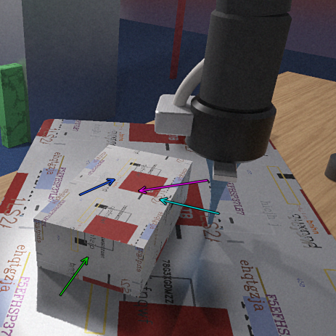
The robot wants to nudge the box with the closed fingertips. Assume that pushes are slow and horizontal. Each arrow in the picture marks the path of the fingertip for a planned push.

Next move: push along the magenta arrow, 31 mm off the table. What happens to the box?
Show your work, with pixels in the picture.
The push goes from (207, 180) to (139, 190).
In the picture, it goes mostly left.
The center of mass is at (121, 209).
The push's line passes above the center of mass.
Pushing left, above the center of mass, turns it counterclockwise.
Answer: It slides, and turns counterclockwise by about 20° (seen from above).
